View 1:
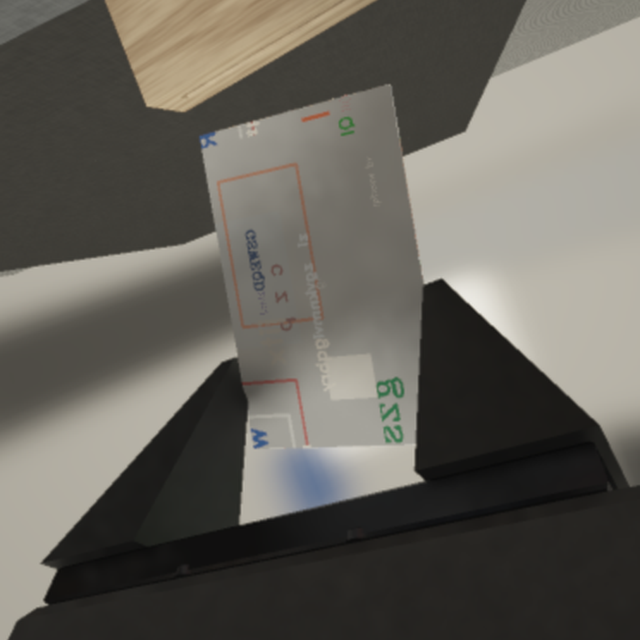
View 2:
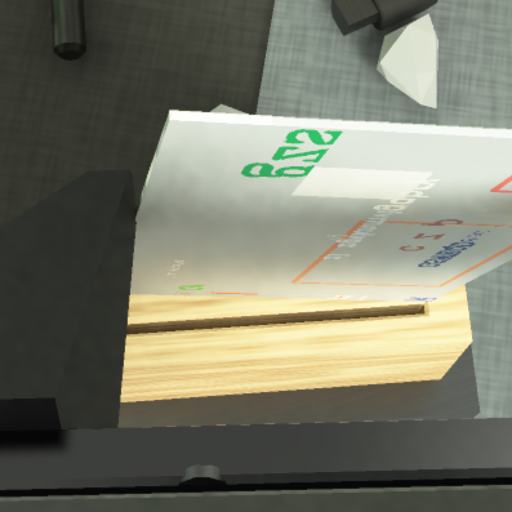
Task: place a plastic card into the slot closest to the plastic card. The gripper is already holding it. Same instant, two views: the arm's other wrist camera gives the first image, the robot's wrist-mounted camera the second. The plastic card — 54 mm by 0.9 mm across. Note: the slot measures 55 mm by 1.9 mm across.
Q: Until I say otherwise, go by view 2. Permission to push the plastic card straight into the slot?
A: No. Tilt the plastic card's back end 10° to the left and 4° toward the top of the picture, pivoting on its tip. Turn it 3° anticlockwise, as seen from its back end. Then slide it straight in.
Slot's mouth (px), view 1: [265, 49]
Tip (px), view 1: [288, 111]
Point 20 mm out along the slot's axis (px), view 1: [294, 124]
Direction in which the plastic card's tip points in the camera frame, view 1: [-0.17, -0.99, -0.01]
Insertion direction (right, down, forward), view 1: [-0.36, -0.93, -0.03]
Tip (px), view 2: [274, 295]
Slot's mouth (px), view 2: [272, 318]
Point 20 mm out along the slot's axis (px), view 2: [274, 288]
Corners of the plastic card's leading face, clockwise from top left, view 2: [117, 288], [422, 296], [423, 301], [117, 294]
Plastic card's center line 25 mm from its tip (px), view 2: [309, 264]
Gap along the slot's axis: 16.5 mm
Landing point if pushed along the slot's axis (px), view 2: [272, 319]
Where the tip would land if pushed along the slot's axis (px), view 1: [264, 49]
